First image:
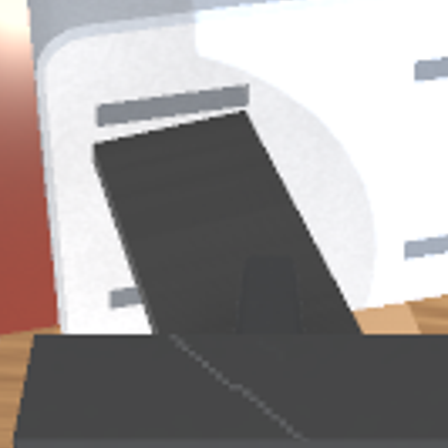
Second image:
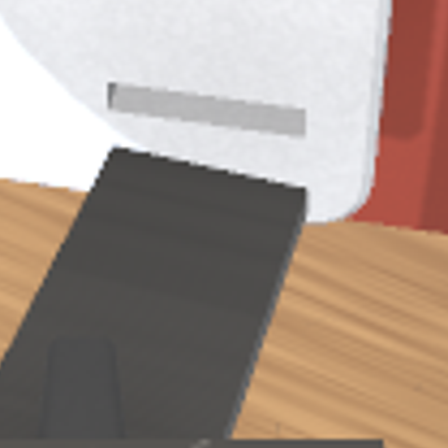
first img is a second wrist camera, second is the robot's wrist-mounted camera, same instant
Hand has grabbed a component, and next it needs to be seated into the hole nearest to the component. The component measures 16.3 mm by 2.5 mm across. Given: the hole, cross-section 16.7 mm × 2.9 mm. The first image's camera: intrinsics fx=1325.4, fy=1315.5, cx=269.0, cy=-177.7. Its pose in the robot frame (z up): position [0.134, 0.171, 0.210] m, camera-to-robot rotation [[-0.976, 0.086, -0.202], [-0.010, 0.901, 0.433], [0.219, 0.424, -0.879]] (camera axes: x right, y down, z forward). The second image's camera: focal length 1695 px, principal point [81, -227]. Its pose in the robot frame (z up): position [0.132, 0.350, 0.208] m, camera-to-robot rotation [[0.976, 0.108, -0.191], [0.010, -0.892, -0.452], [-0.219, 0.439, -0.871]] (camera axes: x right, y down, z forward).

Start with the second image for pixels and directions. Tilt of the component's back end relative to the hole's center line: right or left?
left
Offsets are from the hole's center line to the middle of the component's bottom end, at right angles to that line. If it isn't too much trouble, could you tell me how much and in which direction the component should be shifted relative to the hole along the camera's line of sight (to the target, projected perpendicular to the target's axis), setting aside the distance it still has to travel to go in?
1.2 mm toward the camera
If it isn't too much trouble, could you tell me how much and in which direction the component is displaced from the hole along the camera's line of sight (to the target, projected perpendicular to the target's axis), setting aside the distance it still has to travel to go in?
1.2 mm away from the camera
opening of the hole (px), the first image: [173, 105]
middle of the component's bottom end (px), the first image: [169, 134]
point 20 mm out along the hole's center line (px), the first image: [206, 233]
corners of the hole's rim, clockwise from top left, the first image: [95, 105], [248, 84], [249, 105], [97, 127]
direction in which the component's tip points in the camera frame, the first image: [-0.33, -0.41, 0.85]
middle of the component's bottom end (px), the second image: [209, 177]
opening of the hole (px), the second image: [205, 109]
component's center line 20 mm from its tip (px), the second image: [133, 354]
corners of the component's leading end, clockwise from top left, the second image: [113, 143], [309, 187], [307, 212], [113, 168]
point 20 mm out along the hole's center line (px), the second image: [163, 277]
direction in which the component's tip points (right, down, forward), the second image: [0.33, -0.42, 0.84]
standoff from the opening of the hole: 6.6 mm
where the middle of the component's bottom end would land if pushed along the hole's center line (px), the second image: [221, 126]
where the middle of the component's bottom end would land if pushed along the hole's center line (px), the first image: [160, 96]
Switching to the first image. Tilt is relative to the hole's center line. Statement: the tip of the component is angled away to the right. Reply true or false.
false
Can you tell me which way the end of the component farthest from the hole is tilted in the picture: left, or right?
Right
